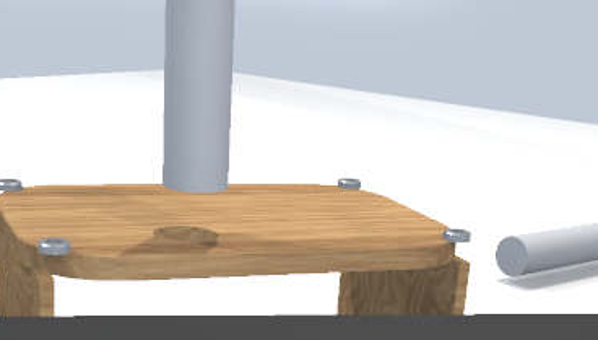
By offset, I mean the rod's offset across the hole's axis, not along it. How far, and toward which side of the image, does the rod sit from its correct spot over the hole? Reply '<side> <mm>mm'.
right 2mm

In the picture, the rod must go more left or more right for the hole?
More left

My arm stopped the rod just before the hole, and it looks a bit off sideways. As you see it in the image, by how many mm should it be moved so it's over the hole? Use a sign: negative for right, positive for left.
+2 mm
